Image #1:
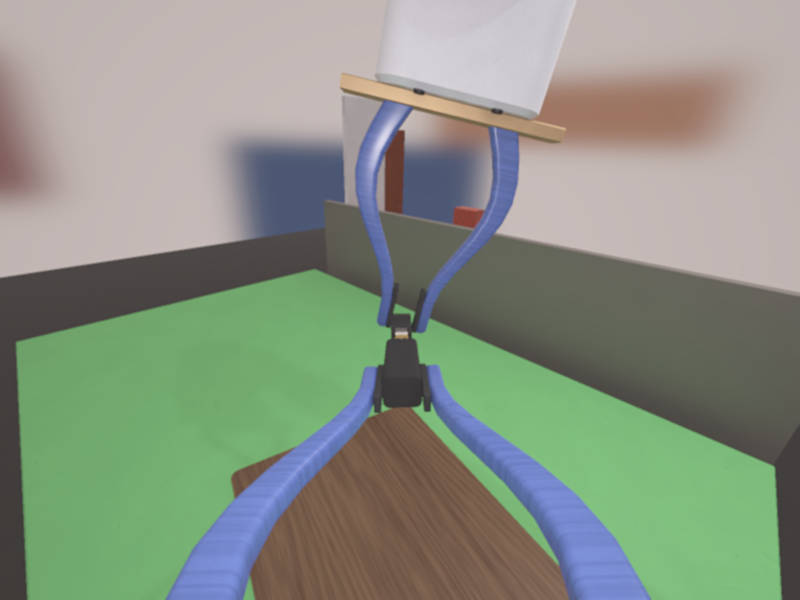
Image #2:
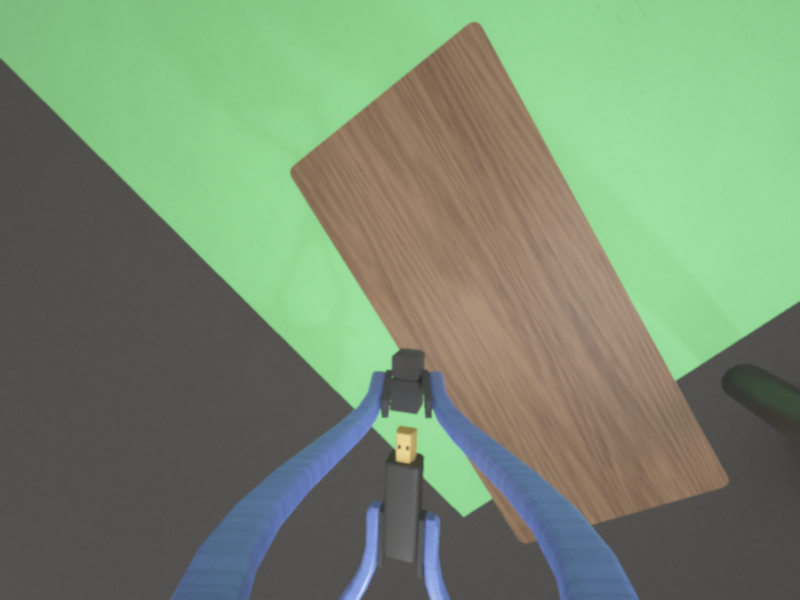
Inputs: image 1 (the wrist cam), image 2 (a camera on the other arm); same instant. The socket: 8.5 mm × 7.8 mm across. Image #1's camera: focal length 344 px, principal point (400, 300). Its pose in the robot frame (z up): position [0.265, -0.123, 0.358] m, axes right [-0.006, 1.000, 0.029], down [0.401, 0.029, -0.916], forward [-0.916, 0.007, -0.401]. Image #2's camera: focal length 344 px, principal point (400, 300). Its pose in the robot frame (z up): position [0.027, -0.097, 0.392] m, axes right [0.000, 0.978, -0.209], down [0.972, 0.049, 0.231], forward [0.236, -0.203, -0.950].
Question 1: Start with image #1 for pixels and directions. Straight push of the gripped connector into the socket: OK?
Yes. It's lined up and straight, so guide it straight in.
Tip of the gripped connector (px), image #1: (401, 341)
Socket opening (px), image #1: (401, 334)
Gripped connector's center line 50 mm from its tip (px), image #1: (402, 390)
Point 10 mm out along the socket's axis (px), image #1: (401, 341)
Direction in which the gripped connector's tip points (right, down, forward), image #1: [0.00, -0.25, 0.97]
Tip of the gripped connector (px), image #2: (406, 430)
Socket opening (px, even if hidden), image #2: (406, 408)
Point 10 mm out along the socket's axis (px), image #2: (405, 431)
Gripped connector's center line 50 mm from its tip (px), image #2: (402, 543)
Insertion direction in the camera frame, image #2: [0.03, -1.00, -0.08]
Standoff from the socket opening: 9.4 mm
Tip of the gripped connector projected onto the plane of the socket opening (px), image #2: (407, 408)
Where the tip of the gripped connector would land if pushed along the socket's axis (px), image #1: (401, 334)
